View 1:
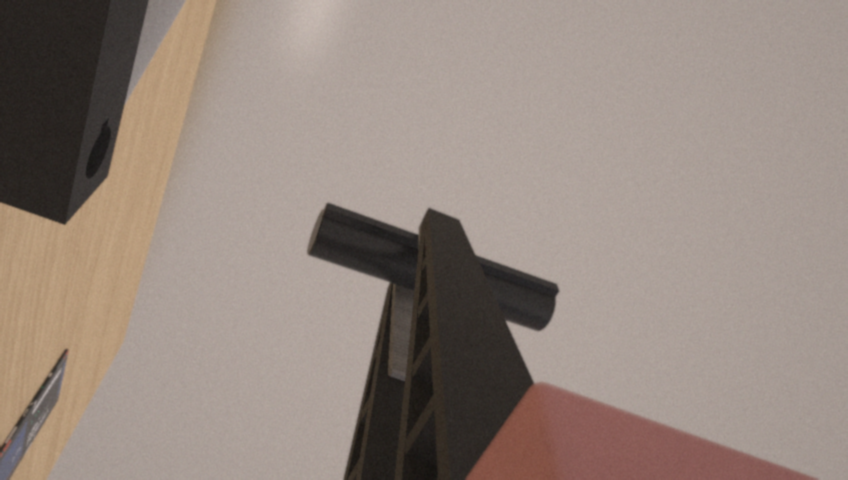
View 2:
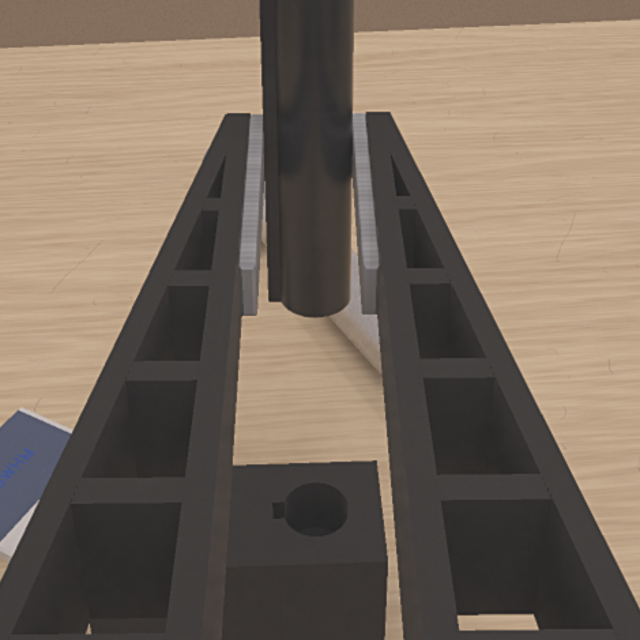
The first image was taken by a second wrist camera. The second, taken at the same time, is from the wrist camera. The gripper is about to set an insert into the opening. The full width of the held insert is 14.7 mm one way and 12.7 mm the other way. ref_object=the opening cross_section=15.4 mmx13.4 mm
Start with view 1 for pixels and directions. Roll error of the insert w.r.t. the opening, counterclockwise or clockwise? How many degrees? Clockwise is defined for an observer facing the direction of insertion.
Clockwise, 2 degrees

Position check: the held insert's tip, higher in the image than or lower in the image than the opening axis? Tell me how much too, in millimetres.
Higher, 0.6 mm

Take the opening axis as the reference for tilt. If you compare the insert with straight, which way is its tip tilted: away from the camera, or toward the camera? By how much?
Toward the camera, 3 degrees

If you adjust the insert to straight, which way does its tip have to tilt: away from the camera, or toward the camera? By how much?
Away from the camera, 3 degrees

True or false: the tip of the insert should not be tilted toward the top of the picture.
False

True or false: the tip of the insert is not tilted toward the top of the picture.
True

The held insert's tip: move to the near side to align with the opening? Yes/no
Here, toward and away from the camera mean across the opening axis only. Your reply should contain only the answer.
Yes

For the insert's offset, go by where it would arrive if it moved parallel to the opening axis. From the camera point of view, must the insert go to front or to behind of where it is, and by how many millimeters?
To front, 1.2 mm

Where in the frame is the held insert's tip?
(314, 231)

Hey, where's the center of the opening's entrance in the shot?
(98, 152)

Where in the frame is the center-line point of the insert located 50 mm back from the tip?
(488, 290)

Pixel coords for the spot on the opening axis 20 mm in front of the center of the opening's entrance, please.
(182, 184)

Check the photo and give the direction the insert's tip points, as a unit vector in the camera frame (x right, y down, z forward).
[-0.91, -0.32, -0.26]

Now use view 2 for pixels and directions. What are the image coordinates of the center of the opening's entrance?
(315, 509)

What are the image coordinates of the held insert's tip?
(315, 297)

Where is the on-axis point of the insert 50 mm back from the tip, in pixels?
(313, 39)

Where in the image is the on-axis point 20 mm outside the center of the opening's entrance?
(315, 438)

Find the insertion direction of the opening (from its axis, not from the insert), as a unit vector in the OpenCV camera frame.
[0.01, 0.86, 0.51]

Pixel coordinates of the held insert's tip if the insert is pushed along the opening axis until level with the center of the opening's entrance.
(316, 503)

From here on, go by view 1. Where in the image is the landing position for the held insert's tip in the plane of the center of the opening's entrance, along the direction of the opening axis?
(100, 151)
